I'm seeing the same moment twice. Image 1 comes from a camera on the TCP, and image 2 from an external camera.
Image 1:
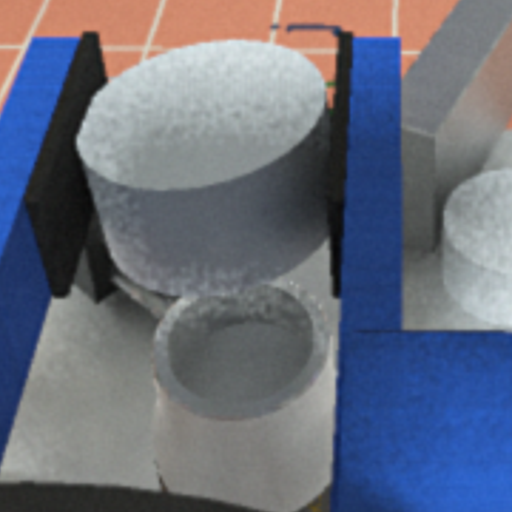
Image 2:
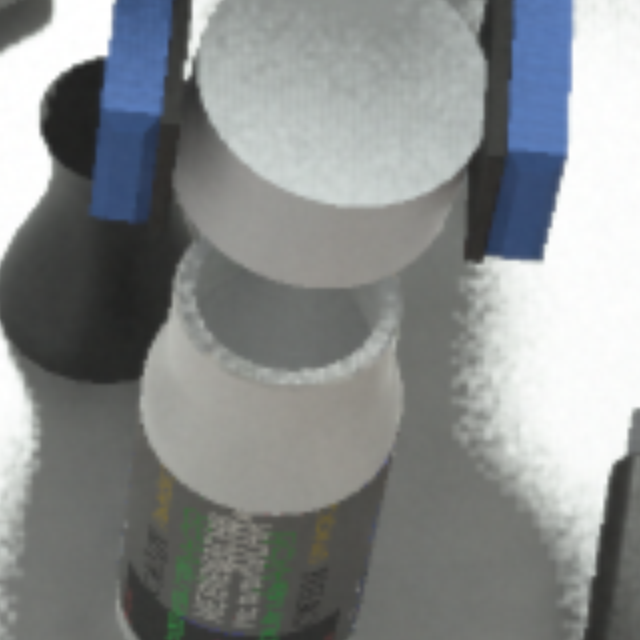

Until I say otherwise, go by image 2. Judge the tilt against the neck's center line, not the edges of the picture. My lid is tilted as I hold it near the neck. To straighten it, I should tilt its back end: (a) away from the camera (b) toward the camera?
a
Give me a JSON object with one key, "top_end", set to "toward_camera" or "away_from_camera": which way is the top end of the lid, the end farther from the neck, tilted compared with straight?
{"top_end": "toward_camera"}
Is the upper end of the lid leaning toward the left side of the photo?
No
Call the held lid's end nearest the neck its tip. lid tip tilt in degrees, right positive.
-6
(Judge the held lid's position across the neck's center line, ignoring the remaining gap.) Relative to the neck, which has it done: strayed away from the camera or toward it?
toward
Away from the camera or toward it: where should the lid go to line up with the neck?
Away from it
